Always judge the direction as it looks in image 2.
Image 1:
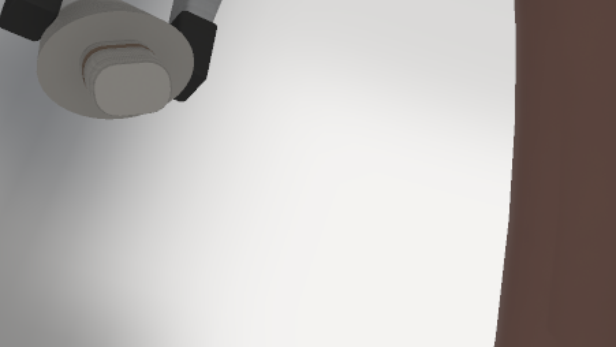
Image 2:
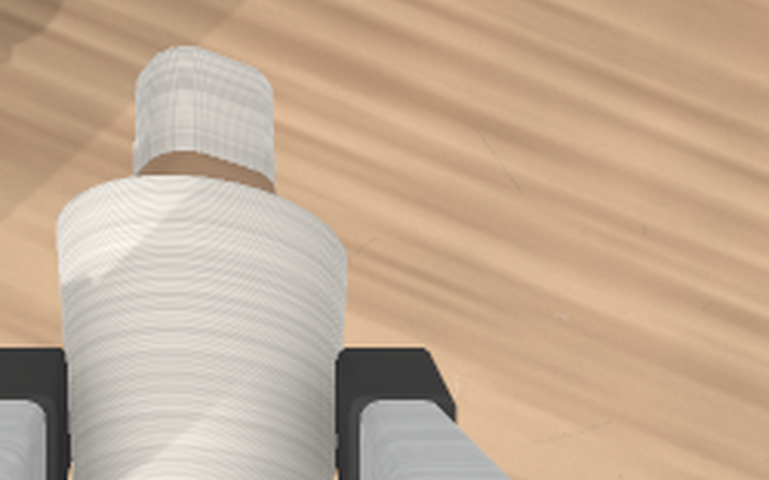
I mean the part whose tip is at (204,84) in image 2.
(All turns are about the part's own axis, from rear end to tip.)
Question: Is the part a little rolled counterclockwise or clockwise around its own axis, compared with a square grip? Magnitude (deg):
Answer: Clockwise, 29°
